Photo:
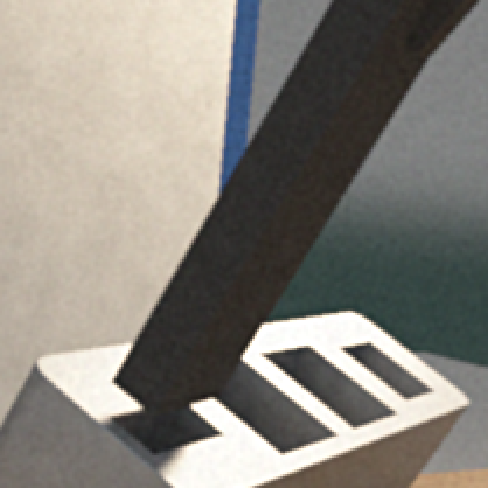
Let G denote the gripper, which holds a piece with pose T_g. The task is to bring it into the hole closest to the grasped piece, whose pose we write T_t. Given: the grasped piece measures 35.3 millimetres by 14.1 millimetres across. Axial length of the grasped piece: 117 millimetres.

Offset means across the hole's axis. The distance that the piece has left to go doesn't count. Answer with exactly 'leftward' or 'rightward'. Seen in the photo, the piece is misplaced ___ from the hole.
leftward
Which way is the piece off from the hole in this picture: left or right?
left
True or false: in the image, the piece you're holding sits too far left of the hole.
True
